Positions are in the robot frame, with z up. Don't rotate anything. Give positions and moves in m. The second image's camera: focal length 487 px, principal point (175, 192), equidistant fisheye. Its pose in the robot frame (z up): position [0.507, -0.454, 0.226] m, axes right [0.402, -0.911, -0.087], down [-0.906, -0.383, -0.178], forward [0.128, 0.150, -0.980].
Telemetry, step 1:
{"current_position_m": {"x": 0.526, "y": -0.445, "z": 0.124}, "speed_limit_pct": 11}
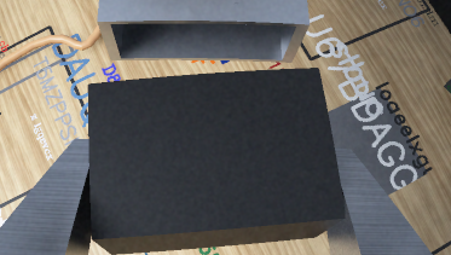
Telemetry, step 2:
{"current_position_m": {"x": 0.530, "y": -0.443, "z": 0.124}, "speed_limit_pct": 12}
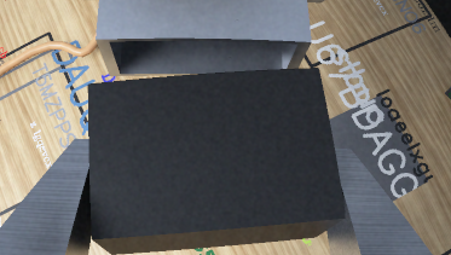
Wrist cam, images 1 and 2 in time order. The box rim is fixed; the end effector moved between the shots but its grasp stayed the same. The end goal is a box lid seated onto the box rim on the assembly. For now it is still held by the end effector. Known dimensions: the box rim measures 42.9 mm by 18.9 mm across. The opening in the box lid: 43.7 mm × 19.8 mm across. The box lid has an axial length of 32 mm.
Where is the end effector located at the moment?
{"x": 0.530, "y": -0.443, "z": 0.124}
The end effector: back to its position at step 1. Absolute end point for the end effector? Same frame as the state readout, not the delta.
{"x": 0.526, "y": -0.445, "z": 0.124}
